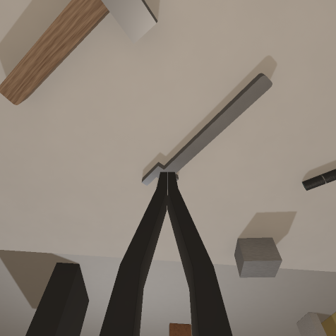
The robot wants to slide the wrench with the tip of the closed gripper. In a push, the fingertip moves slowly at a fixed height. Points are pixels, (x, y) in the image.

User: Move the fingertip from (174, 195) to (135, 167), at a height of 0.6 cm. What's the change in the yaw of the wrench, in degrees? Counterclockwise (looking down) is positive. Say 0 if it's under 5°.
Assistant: -29
